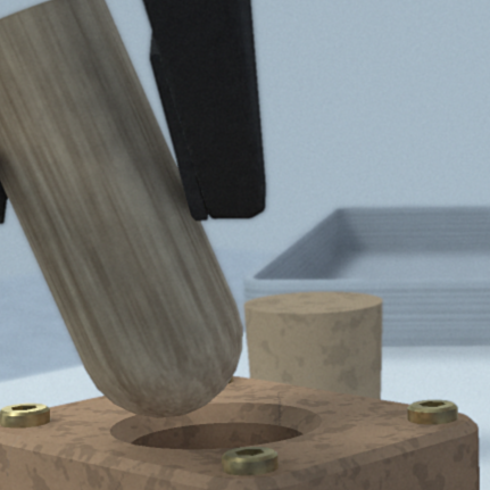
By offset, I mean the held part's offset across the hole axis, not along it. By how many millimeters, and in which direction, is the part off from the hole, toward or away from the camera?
5 mm toward the camera

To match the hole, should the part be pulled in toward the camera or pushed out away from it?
Pushed out

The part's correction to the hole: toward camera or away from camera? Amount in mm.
Away from camera, 5 mm.

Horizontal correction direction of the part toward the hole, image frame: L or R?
R

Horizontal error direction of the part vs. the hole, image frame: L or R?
L

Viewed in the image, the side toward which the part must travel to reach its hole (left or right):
Right

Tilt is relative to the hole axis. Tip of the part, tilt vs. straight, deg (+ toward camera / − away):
5°

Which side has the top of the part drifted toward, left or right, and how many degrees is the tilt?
Left, 21°
